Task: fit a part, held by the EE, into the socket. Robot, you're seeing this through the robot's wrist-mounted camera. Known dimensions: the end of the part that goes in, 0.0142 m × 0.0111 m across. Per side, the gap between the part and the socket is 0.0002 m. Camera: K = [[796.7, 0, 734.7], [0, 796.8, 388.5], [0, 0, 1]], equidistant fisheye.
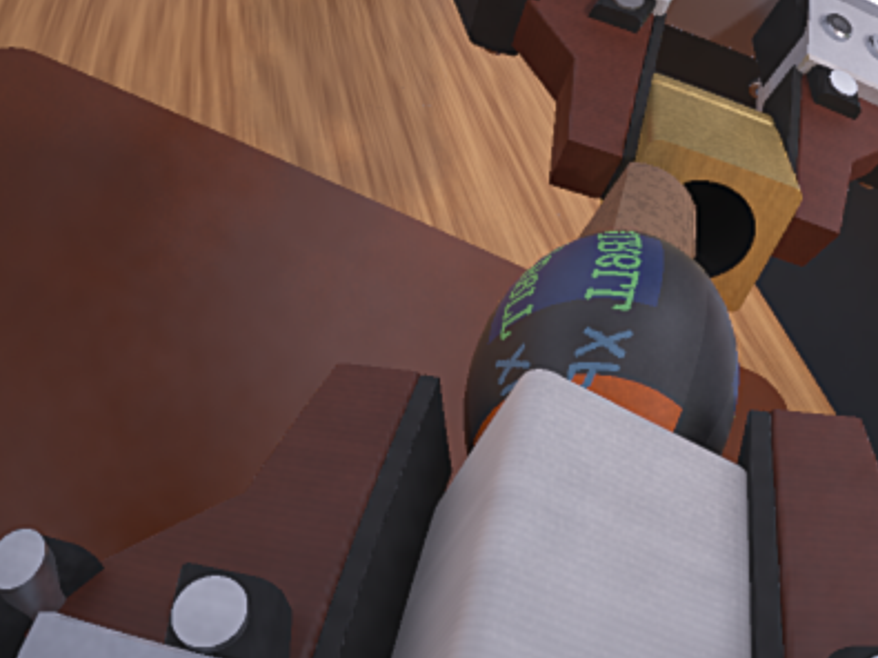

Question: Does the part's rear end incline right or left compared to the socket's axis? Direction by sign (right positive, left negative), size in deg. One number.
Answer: -6
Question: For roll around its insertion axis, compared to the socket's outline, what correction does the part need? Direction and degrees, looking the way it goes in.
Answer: Counterclockwise 11°
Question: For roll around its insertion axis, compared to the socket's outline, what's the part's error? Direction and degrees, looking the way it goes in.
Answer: Clockwise 11°
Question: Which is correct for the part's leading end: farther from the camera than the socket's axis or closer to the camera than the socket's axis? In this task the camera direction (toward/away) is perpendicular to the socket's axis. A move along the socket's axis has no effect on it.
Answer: Closer
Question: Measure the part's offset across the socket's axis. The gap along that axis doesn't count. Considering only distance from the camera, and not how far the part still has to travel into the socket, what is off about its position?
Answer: It is too close to the camera
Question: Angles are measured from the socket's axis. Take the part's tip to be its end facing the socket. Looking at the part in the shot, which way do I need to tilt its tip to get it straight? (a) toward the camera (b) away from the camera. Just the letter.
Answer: a
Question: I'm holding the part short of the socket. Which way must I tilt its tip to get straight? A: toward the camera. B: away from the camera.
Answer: A
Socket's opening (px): [697, 232]
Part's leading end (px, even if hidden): [634, 216]
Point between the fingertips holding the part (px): [590, 440]
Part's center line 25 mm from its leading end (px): [607, 352]
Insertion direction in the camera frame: [-0.11, -0.68, 0.73]
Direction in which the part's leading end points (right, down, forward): [-0.01, -0.65, 0.76]
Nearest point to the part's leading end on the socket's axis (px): [701, 256]
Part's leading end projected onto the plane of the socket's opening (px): [633, 192]
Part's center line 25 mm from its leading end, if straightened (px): [637, 359]
